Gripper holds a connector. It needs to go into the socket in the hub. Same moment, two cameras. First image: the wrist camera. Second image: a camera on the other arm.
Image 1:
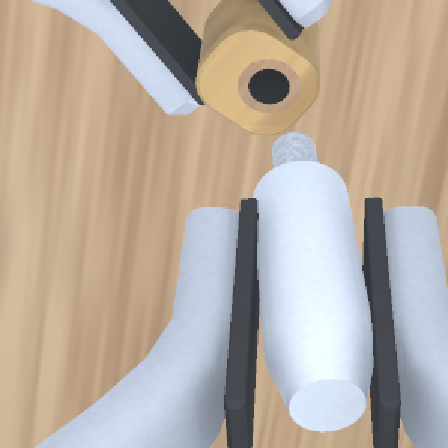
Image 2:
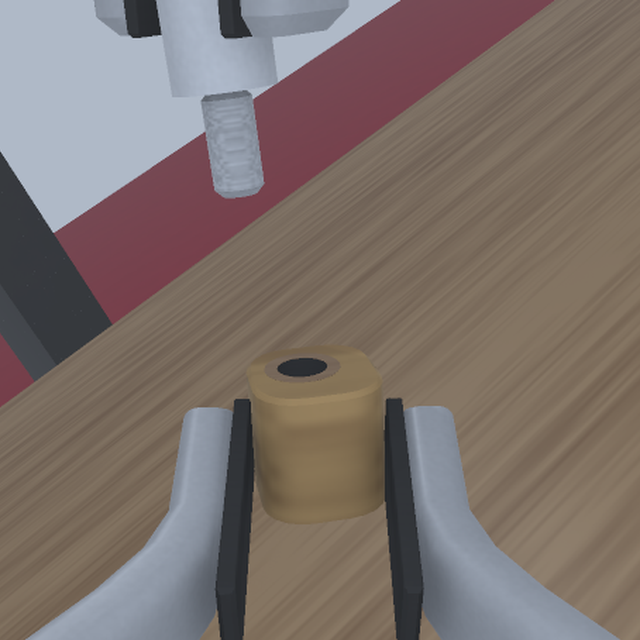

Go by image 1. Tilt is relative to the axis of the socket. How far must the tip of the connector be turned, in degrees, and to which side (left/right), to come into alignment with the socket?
5 degrees, right
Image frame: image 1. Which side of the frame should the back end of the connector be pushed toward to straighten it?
Left
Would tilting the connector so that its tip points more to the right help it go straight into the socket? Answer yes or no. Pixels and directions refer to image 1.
yes
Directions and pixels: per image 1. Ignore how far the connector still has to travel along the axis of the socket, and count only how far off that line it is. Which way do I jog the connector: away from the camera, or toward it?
away
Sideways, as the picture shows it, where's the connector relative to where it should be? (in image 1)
Too far right
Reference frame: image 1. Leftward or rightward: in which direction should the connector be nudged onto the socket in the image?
Leftward
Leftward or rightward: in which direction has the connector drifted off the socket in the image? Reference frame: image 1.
Rightward
